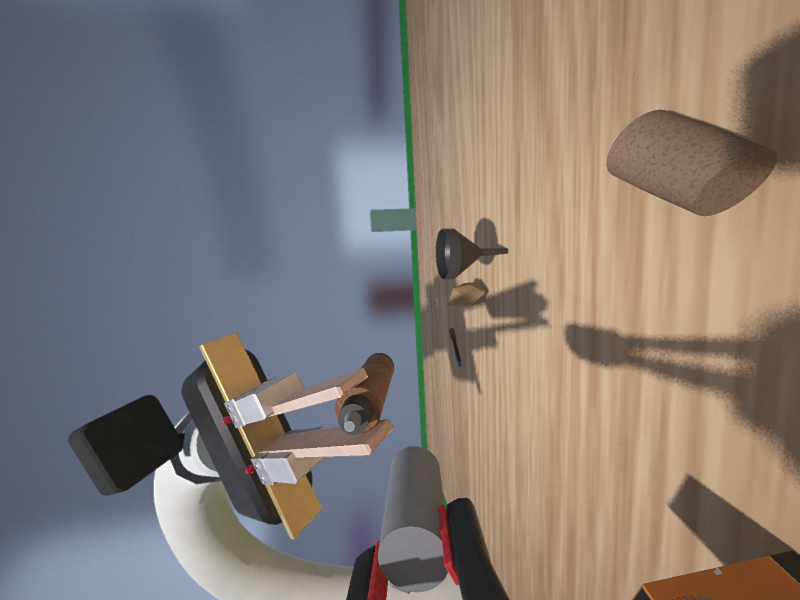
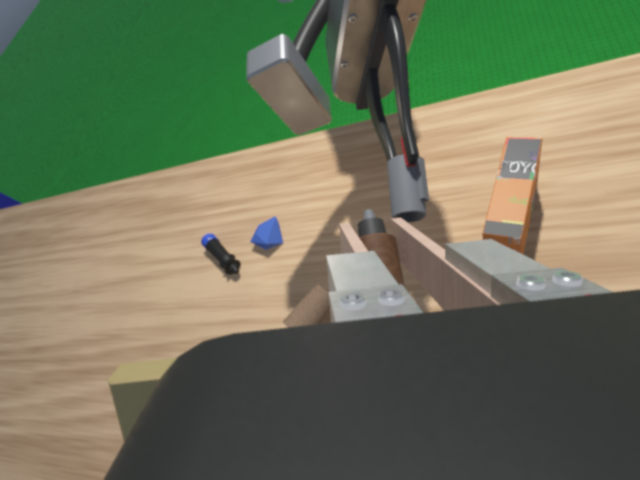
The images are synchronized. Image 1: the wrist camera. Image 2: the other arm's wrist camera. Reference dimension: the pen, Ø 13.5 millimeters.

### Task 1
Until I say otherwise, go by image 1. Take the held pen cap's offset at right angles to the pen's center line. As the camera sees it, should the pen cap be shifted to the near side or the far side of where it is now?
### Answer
the near side
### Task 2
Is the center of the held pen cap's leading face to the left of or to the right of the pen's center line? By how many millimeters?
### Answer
Right, 27 mm
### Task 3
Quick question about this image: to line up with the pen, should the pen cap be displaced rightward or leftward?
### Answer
It should be displaced leftward.
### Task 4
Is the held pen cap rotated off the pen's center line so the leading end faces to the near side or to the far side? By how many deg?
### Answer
Near side, 6°
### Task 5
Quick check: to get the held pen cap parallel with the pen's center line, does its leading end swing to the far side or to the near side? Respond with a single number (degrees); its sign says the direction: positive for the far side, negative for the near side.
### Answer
6
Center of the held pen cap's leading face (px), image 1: x=415, y=469
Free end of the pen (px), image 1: x=349, y=426
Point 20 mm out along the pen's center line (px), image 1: x=333, y=456
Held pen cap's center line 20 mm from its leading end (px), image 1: x=414, y=517
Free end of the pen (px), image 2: x=368, y=211
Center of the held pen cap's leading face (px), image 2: x=409, y=217
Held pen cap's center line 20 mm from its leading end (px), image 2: x=405, y=182
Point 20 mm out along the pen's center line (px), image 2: x=362, y=174
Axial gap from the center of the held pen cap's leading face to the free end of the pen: 1 mm
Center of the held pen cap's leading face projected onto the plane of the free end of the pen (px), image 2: x=409, y=219
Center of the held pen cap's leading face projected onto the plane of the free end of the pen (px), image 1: x=415, y=466
